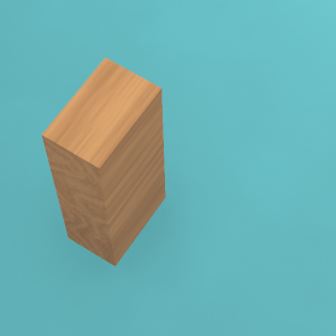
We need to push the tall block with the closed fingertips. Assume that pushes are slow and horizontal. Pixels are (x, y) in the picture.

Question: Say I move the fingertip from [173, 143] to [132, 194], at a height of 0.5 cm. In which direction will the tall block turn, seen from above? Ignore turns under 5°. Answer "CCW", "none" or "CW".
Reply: none
